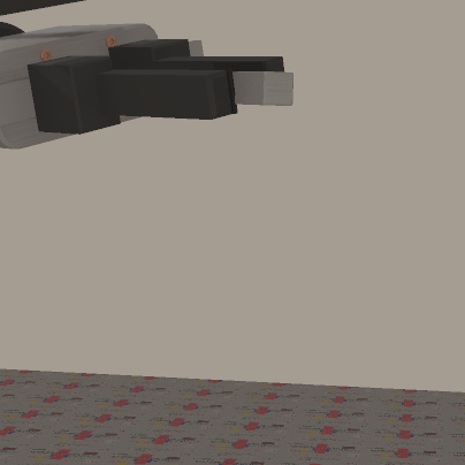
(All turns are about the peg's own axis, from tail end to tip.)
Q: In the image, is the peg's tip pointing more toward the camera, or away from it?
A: toward
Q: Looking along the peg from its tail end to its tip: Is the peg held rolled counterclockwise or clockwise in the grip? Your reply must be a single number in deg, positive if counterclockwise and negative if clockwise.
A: 13
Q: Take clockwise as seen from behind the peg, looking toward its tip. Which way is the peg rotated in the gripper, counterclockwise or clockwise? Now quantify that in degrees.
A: 13 deg counterclockwise
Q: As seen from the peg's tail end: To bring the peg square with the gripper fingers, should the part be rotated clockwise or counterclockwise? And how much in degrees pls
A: 13 deg clockwise
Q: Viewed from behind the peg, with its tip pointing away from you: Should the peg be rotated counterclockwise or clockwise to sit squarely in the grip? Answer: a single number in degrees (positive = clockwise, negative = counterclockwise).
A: 13
